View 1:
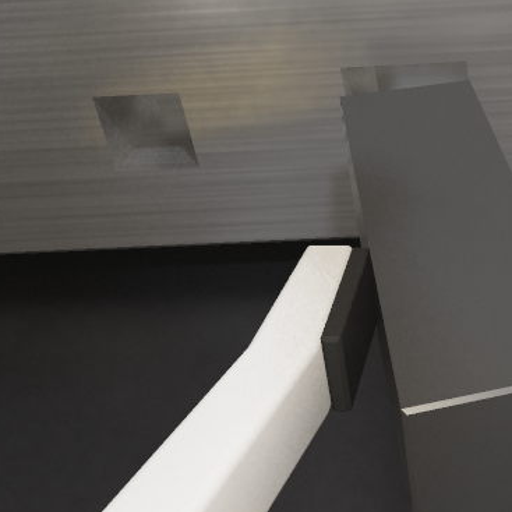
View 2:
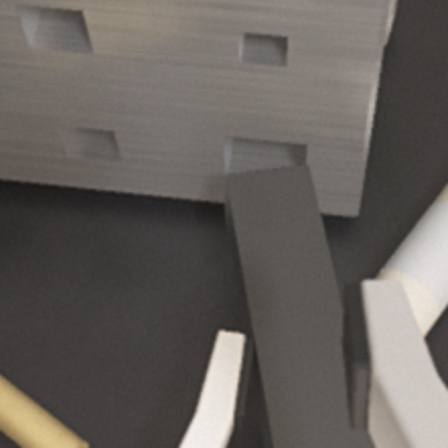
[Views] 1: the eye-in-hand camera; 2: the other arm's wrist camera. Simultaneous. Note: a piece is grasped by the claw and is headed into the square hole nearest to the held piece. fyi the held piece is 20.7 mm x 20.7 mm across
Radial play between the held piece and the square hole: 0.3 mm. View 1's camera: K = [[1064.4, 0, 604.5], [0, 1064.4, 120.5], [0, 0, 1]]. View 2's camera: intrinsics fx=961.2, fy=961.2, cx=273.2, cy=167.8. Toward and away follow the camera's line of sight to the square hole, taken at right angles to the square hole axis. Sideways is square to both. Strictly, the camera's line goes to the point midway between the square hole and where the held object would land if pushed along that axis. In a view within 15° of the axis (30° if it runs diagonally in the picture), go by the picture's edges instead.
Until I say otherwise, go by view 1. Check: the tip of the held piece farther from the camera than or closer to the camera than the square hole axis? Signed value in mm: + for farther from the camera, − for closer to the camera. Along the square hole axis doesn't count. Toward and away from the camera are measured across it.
-0.5
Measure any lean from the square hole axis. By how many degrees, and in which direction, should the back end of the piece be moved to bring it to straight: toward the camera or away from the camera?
7.4°, away from the camera
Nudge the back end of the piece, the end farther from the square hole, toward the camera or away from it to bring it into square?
Away from it
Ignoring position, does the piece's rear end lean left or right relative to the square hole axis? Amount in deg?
right, 15.5°
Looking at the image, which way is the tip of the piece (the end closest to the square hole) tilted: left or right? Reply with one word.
left
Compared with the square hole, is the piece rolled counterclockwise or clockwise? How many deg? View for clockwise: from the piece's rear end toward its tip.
clockwise, 3.2°
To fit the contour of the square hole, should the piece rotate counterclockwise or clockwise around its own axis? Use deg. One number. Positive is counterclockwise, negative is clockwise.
3.2
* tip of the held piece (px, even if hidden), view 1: (410, 143)
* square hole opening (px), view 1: (412, 120)
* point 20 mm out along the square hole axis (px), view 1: (391, 182)
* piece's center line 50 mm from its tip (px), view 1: (466, 326)
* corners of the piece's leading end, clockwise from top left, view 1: (342, 97), (466, 81), (473, 185), (356, 204)
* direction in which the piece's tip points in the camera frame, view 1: [-0.29, -0.44, 0.85]
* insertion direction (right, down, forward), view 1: [0.00, -0.48, 0.88]
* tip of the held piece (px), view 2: (265, 190)
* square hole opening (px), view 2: (265, 162)
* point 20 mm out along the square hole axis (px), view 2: (254, 230)
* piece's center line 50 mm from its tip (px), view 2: (303, 377)
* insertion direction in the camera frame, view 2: [0.12, -0.84, 0.52]
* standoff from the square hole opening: 8.3 mm
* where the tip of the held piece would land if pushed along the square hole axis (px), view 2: (269, 162)
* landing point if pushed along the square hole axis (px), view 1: (418, 119)
